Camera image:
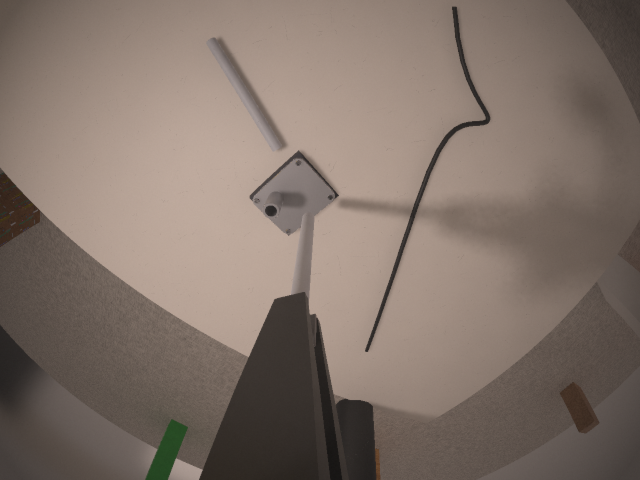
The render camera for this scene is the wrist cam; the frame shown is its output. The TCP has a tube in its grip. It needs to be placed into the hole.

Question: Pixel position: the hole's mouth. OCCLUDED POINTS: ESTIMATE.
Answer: (270, 211)
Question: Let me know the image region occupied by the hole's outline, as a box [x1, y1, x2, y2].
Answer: [264, 205, 277, 216]
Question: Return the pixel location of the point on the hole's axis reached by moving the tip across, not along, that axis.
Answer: (269, 213)
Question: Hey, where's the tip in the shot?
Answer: (308, 217)
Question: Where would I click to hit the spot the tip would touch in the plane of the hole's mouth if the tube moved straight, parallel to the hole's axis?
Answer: (308, 215)
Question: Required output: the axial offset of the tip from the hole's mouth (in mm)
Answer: 5.8 mm
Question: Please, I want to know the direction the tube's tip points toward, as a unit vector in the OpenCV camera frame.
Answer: [0.01, -0.50, 0.87]
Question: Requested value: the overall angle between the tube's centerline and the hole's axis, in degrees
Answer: 0.0°
